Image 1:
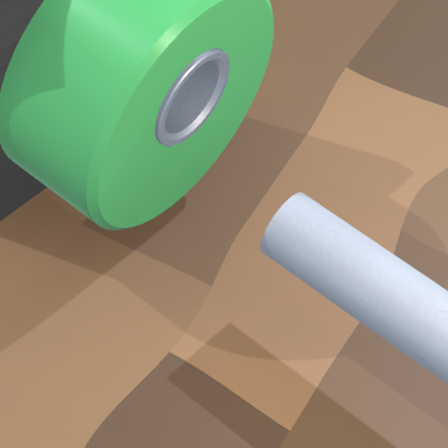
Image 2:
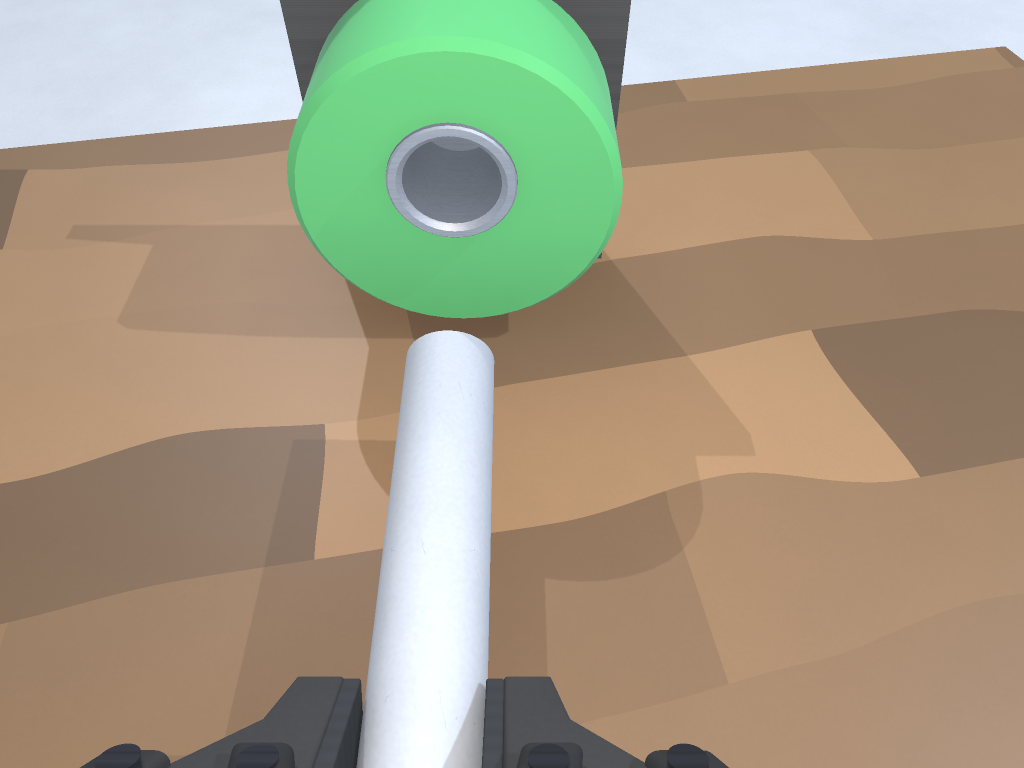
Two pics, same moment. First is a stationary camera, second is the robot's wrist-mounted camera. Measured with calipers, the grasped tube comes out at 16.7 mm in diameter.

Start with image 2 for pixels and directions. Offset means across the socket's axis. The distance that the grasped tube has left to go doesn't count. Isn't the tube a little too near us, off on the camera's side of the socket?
No
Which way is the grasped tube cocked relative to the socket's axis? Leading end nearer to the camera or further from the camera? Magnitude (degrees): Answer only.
0.0 deg
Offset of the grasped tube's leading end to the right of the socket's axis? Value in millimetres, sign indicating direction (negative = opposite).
2.4
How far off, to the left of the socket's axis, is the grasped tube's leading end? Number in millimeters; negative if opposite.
-2.4
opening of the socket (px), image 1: (195,99)
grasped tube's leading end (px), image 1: (282,222)
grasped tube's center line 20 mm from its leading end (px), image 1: (353,271)
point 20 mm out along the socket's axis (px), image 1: (263,145)
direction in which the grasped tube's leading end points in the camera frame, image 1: [-0.74, -0.50, 0.45]
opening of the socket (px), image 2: (451,186)
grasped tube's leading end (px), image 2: (450,361)
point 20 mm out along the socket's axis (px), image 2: (446,252)
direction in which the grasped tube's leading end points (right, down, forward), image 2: [0.00, -0.76, 0.65]
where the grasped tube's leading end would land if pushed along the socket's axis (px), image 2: (457,259)
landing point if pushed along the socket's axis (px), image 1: (185,155)
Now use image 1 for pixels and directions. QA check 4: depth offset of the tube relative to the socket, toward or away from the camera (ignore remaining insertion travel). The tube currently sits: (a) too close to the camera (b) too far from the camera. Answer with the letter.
b
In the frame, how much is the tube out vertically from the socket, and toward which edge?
12.3 mm, toward the bottom edge
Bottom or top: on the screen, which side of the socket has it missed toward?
bottom
